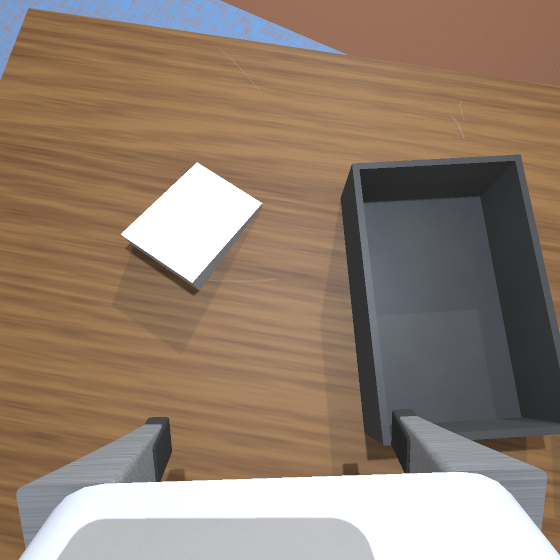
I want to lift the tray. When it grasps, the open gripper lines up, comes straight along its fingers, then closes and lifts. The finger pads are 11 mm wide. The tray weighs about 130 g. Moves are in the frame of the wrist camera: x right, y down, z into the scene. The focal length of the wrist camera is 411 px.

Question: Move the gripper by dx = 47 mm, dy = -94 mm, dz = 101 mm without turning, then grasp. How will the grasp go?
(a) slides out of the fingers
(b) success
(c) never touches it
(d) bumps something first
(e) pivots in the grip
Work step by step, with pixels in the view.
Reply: Open fingertips: (295, 213) and (424, 209)
Their height above the table: 43 mm
Way in: clear.
The fingers overlap it by 9 mm from their tips.
Width at the pads: 3 mm
Once gripped, the pads press on it head-on.
Weight: about 130 g
Center of mass: (437, 298)
The pads can hold that.
Answer: b
